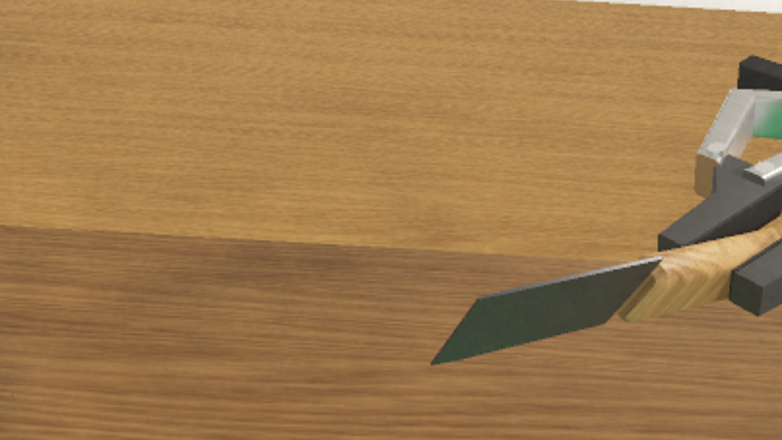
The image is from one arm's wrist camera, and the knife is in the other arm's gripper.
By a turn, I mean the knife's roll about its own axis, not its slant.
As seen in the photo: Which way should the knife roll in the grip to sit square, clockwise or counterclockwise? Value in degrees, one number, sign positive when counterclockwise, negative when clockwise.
21
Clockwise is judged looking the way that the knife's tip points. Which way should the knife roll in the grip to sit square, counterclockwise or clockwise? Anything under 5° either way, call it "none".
clockwise
